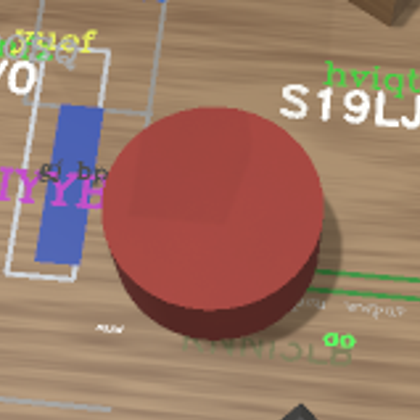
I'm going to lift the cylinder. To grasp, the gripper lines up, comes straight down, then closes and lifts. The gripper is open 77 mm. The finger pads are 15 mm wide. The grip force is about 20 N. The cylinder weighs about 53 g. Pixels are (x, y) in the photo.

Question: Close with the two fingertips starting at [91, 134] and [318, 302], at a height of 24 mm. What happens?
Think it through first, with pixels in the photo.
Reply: Way in: clear.
Between the pads: nothing. They close 2 mm short of it.
Answer: The fingers miss it, and close on air.
